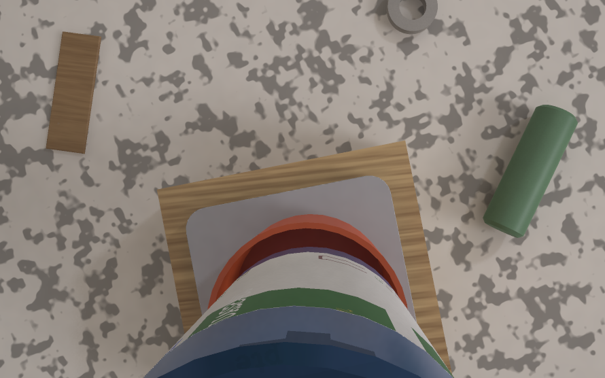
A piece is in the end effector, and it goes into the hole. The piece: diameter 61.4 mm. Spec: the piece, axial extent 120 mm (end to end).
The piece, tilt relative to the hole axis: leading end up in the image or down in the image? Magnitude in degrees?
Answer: 0°

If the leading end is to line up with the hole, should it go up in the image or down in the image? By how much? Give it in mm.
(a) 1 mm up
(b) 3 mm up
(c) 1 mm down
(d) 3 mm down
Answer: a

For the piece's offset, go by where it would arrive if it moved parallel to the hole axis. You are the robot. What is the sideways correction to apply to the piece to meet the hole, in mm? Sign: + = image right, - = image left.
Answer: -2 mm

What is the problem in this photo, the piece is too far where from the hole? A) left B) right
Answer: B
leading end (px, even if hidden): (311, 346)
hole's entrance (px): (307, 323)
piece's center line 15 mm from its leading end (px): (309, 362)
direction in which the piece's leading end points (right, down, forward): [0.02, 0.02, 1.00]

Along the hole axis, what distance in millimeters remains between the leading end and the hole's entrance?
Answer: Unclear when looking along the axis: about 13 to 34 mm. A look from the side would settle it.
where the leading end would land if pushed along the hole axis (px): (312, 328)
